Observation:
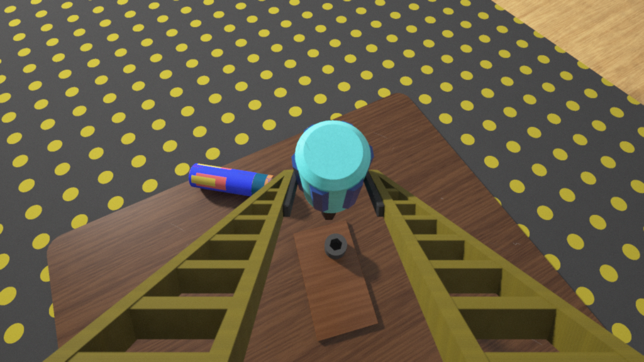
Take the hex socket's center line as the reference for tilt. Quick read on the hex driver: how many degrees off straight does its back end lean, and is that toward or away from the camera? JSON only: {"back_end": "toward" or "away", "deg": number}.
{"back_end": "toward", "deg": 10}

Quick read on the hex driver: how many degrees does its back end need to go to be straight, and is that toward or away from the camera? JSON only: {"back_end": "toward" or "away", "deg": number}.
{"back_end": "away", "deg": 10}

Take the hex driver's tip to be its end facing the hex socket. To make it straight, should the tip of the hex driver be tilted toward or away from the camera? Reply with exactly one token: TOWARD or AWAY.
TOWARD

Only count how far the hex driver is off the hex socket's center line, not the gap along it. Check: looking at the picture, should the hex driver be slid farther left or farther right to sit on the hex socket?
Farther right

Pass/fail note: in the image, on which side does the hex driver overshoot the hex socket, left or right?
Left

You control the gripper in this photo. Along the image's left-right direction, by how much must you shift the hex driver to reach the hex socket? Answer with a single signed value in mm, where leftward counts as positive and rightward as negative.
-7 mm

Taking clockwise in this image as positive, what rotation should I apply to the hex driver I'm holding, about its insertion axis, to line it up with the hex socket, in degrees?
-15°

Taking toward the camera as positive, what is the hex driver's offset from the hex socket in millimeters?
-10 mm
